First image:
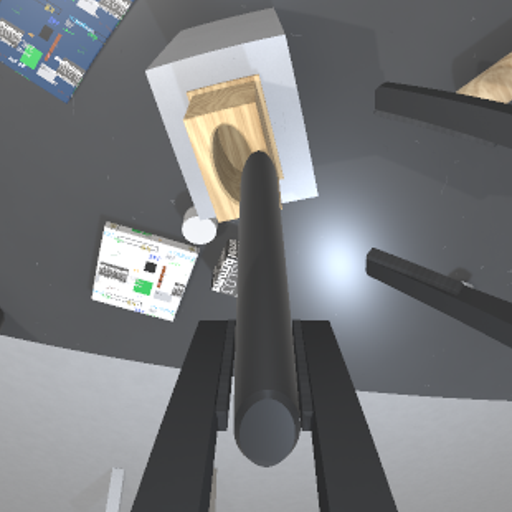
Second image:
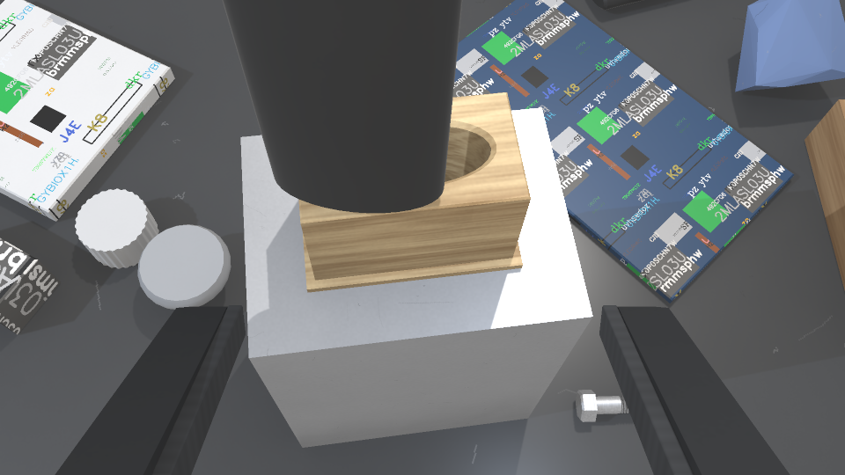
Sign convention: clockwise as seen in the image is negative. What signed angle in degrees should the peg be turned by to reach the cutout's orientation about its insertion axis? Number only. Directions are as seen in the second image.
12.9
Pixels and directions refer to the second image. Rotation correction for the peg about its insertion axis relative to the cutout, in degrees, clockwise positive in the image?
-12.9
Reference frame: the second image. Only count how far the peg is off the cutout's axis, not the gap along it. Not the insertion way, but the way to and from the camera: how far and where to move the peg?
7 mm farther from the camera
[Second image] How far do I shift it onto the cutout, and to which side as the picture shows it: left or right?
10 mm to the right
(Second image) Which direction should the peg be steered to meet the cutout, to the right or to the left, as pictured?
It should be steered to the right.
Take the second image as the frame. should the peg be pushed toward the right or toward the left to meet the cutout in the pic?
toward the right
